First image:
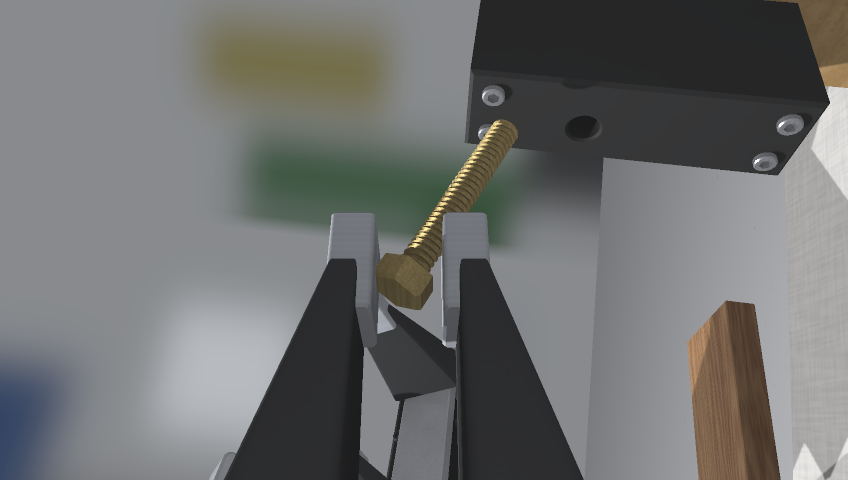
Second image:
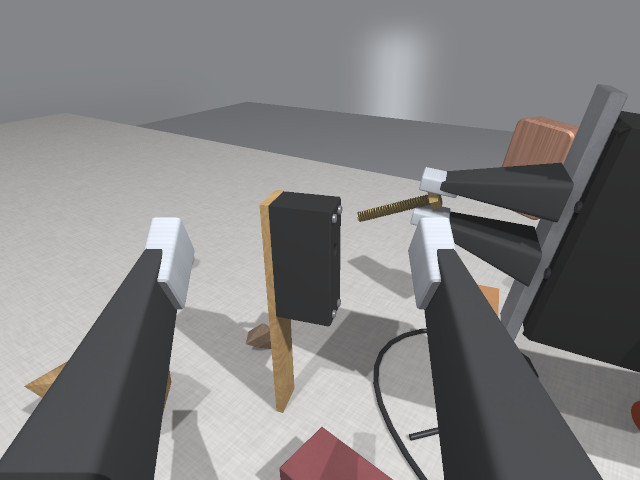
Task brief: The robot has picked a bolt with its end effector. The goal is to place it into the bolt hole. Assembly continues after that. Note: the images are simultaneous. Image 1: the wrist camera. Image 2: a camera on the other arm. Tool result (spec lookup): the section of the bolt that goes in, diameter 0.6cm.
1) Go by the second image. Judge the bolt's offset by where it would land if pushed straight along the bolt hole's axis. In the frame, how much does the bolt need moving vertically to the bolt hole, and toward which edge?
19.4 mm, toward the bottom edge

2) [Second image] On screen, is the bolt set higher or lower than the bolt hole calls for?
higher

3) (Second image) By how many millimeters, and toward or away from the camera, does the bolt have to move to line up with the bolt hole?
0.6 mm away from the camera.

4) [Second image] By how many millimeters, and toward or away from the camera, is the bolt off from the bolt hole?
0.6 mm toward the camera.

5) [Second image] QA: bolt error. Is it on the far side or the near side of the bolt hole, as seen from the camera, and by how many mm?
Near side, 0.6 mm

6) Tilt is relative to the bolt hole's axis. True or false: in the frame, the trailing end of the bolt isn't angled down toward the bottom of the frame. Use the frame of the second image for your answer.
True

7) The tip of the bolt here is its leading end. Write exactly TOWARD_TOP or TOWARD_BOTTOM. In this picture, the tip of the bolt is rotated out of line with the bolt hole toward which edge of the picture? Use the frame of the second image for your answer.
TOWARD_BOTTOM

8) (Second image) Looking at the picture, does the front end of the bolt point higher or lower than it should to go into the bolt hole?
lower

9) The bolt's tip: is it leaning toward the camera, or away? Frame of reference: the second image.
away

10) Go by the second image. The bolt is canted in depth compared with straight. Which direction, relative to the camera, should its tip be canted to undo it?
Toward the camera

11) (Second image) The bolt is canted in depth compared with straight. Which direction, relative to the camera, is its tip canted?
Away from the camera
